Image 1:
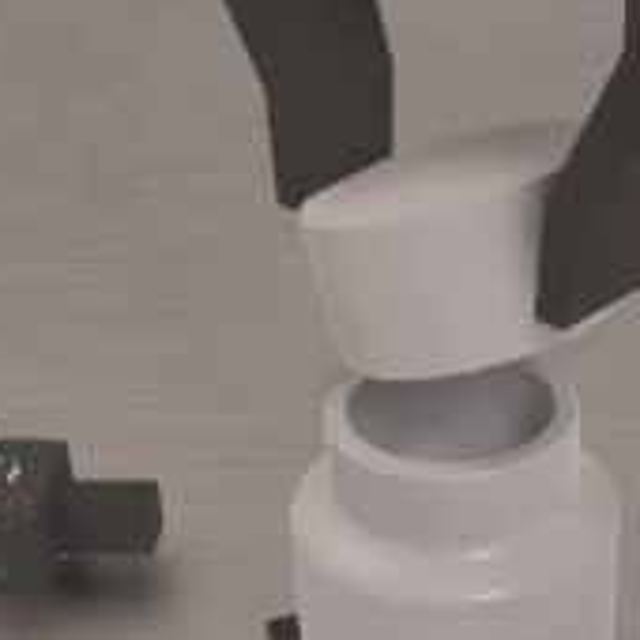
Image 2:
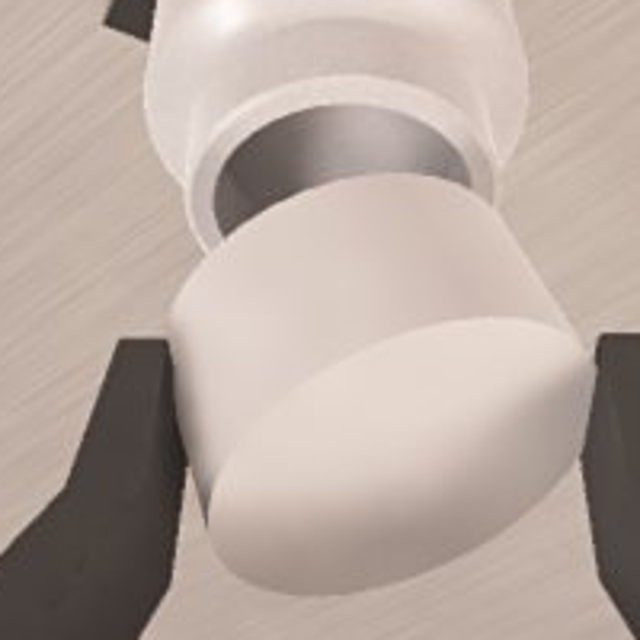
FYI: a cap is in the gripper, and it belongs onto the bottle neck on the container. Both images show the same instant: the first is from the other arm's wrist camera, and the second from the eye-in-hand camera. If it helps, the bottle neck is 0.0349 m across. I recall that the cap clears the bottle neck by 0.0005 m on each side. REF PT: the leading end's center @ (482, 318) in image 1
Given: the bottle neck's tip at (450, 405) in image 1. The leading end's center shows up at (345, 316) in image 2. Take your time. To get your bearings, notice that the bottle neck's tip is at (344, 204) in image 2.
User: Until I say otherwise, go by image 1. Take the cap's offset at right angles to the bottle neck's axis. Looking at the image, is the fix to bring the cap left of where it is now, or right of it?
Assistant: The fix is to bring it left.

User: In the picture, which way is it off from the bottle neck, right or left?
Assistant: right

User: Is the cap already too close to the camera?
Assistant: No

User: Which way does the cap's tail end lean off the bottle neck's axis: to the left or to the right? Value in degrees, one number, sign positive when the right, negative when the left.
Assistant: -13.1

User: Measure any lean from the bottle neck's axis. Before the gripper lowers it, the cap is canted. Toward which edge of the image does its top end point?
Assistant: Left

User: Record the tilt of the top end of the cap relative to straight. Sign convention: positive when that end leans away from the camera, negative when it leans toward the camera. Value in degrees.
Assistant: 10.0°
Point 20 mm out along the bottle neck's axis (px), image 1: (447, 271)
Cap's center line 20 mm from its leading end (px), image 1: (444, 174)
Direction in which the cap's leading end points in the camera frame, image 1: [0.27, 0.87, 0.41]
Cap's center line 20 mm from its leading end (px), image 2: (413, 466)
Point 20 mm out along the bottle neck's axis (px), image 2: (351, 348)
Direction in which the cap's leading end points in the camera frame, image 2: [-0.35, -0.60, 0.72]
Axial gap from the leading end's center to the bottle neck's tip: 10.6 mm
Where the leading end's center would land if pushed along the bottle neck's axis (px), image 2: (342, 244)
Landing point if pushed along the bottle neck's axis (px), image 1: (483, 387)

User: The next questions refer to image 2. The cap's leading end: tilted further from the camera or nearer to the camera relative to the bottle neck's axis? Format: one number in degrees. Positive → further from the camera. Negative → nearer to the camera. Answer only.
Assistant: 1.3

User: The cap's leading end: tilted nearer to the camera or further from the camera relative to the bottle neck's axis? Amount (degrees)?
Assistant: Further, 1.3°
